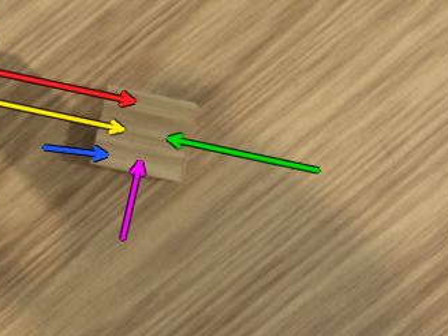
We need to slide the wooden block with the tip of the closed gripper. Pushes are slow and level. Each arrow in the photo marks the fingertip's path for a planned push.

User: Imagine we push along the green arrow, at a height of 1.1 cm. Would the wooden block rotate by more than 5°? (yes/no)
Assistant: no
